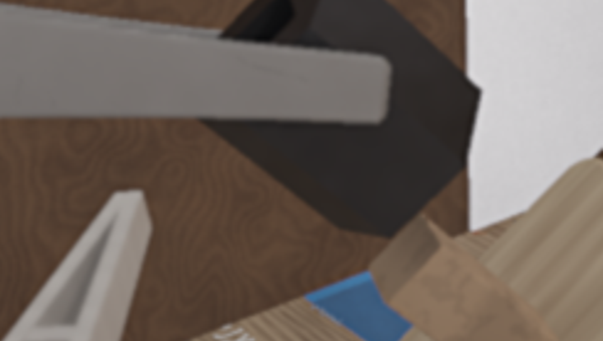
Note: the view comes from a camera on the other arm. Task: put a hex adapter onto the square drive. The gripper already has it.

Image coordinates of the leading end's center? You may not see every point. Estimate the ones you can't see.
[411, 161]
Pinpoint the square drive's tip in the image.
[403, 257]
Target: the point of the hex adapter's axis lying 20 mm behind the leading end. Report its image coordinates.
[318, 82]
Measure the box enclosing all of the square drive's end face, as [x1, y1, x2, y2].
[367, 211, 442, 305]
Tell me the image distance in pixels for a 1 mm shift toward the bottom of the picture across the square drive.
6.4
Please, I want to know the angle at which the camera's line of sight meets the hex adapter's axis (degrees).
63
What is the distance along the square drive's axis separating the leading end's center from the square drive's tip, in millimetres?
10.1
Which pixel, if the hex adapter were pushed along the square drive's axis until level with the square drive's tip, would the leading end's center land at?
[455, 199]
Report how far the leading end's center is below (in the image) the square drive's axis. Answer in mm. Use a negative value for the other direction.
-12.3
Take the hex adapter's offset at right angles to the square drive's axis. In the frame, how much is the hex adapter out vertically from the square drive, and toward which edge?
12.3 mm, toward the top edge
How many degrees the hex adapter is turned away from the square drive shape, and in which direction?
5° clockwise
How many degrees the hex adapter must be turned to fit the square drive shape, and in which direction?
5° counterclockwise
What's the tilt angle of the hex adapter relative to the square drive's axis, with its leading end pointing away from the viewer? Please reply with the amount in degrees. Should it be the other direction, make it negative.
0
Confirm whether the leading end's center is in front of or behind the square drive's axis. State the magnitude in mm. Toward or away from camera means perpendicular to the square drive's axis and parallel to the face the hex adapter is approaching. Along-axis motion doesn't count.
0.9 mm in front
